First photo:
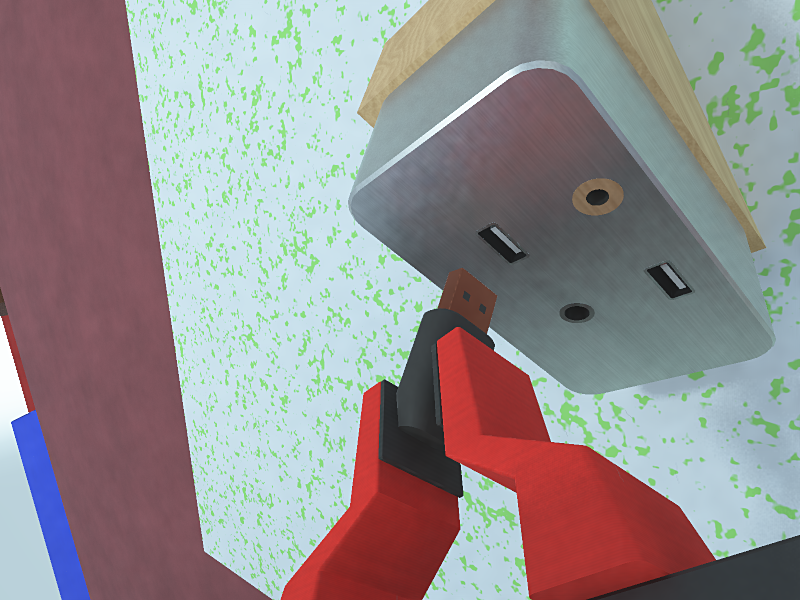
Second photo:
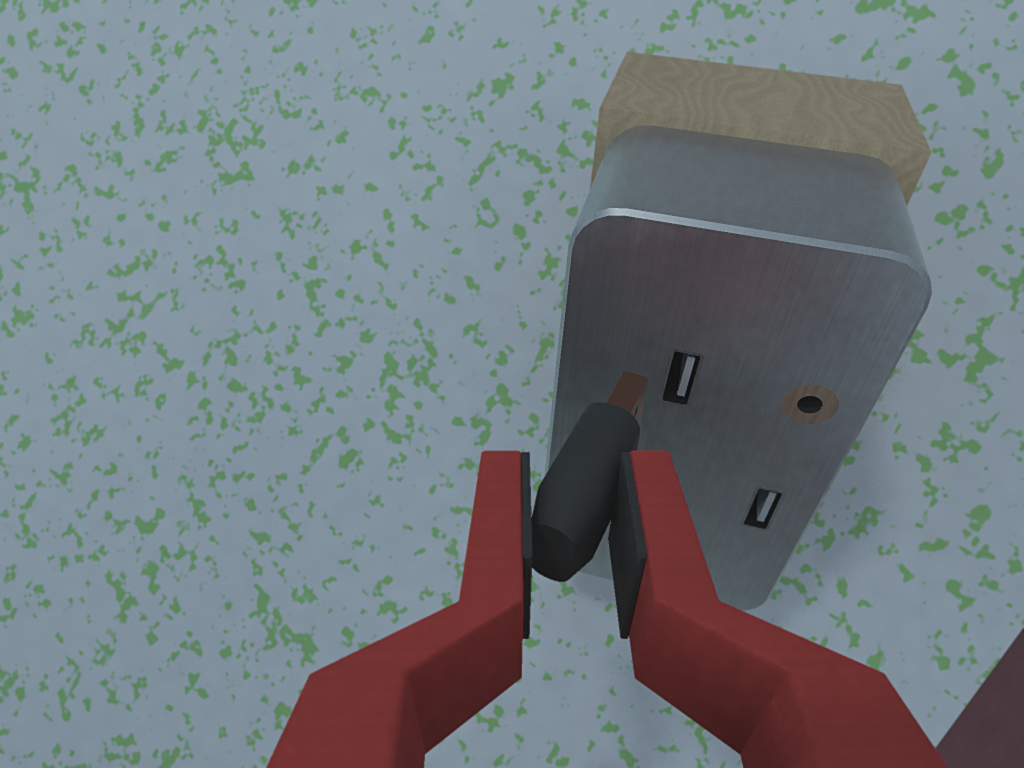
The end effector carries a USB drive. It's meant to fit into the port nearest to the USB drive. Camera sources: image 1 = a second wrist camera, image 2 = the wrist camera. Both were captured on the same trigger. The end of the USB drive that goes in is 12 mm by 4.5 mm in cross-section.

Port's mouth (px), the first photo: (502, 244)
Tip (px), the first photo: (473, 283)
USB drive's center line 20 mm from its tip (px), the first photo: (450, 361)
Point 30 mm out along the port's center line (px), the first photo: (491, 358)
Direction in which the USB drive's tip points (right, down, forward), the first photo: [0.31, -0.83, 0.46]
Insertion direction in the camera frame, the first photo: [0.18, -0.79, 0.59]
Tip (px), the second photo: (632, 398)
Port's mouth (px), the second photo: (680, 378)
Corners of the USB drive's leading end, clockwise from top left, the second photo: (624, 369), (648, 376), (640, 426), (616, 418)
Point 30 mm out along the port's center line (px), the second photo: (663, 502)
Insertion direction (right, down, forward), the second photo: [0.26, -0.64, 0.72]
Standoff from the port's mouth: 7.4 mm
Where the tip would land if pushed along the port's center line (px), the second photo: (637, 372)
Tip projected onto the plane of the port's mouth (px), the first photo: (476, 259)

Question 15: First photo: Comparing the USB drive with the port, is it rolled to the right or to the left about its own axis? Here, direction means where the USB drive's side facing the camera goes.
Left

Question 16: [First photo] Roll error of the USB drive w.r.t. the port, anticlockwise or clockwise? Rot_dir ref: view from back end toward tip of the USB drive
Anticlockwise

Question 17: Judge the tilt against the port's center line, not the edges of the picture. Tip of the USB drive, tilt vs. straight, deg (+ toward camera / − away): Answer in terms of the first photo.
7°

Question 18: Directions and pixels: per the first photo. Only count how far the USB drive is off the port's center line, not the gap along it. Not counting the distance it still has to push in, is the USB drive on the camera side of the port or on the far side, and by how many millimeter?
On the far side, 5.8 mm.

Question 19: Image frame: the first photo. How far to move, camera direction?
5.8 mm toward the camera.

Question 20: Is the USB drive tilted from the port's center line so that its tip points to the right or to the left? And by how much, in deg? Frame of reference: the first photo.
8 degrees right

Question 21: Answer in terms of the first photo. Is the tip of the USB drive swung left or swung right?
It's swung right.
